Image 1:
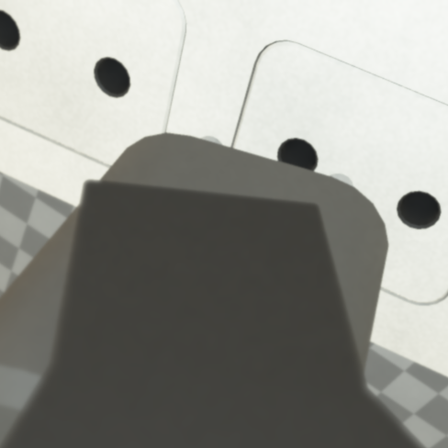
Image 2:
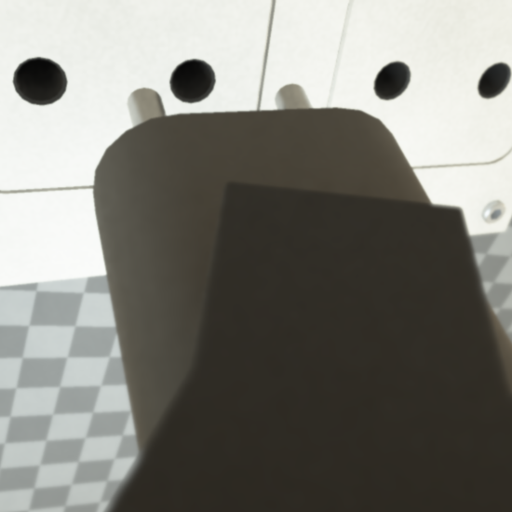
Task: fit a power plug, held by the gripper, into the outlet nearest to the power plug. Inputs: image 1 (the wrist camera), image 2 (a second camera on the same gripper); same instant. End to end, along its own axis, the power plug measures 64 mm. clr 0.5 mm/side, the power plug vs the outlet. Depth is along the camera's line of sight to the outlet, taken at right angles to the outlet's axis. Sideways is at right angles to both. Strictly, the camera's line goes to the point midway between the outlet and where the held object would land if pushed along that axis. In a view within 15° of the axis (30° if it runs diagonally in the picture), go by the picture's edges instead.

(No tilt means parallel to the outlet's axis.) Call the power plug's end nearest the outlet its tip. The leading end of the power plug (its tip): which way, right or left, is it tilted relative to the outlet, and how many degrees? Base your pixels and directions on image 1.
Left, 5°
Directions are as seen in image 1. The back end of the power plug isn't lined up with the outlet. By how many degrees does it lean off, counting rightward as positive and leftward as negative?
+5°
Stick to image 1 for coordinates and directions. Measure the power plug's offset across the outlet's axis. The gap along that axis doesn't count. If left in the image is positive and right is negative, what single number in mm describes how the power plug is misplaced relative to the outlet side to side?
+11.4 mm
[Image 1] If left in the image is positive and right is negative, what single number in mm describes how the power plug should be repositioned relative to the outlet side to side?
-11.4 mm
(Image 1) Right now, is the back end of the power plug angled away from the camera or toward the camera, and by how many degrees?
Toward the camera, 5 degrees
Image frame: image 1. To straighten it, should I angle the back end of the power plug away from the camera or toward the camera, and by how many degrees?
Away from the camera, 5 degrees
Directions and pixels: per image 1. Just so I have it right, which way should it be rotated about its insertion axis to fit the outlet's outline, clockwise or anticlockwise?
Clockwise
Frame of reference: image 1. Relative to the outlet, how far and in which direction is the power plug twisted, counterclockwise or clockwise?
It's twisted 5° counterclockwise.
